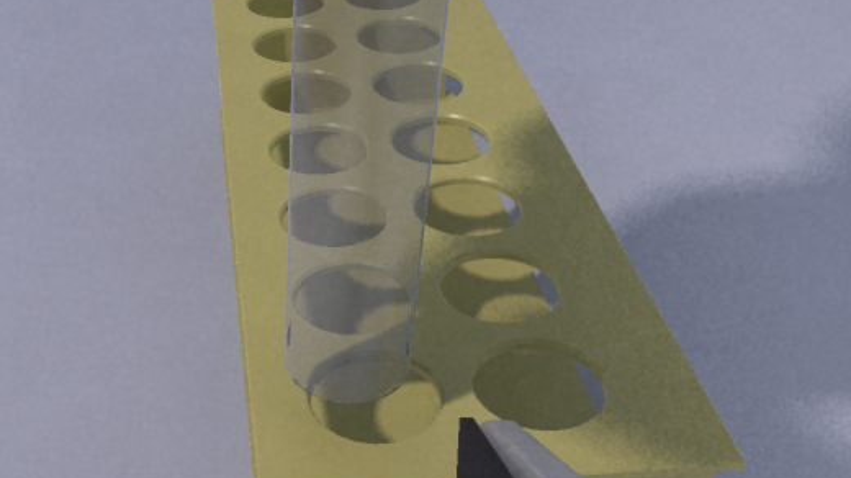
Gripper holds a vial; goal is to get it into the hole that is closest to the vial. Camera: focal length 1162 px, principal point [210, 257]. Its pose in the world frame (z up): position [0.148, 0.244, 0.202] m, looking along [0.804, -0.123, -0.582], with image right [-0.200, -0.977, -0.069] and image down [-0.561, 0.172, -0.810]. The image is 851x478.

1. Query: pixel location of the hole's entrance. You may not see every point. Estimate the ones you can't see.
[375, 395]
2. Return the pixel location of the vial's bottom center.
[346, 365]
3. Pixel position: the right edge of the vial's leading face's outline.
[402, 368]
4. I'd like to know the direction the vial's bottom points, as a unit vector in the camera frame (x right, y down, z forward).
[0.02, 0.82, 0.58]
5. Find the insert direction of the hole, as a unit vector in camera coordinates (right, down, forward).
[0.07, 0.81, 0.58]
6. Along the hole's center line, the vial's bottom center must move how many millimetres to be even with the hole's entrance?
7.7 mm
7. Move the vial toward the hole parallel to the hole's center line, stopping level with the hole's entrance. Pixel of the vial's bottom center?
[346, 398]
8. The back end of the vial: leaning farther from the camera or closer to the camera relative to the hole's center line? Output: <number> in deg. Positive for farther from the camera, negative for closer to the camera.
0.7
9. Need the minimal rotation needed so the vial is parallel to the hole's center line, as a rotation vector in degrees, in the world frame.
[-3, 0, 0]
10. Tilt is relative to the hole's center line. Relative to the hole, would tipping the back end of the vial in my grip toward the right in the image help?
No
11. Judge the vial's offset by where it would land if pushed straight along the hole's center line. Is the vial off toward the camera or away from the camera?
toward the camera
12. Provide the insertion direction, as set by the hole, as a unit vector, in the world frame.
[0.00, 0.00, -1.00]
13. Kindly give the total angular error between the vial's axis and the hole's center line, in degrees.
3.0
